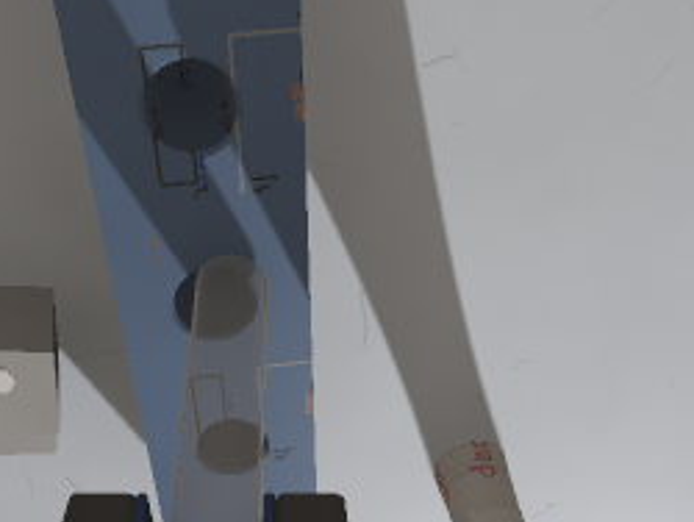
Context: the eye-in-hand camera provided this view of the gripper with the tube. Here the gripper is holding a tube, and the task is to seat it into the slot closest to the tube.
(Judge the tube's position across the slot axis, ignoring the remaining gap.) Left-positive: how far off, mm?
-3.4 mm

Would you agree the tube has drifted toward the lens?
Yes

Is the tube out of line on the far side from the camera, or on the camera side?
On the camera side, 4.2 mm.

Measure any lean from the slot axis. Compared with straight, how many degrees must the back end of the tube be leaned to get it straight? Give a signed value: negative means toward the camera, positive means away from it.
+3.7°

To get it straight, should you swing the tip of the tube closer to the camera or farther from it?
closer

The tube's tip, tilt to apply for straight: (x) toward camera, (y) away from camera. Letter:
x

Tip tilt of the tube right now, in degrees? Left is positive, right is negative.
-7.6°

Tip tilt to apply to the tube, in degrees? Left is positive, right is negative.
+7.6°

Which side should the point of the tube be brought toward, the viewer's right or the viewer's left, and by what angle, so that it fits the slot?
The viewer's left, 7.6°
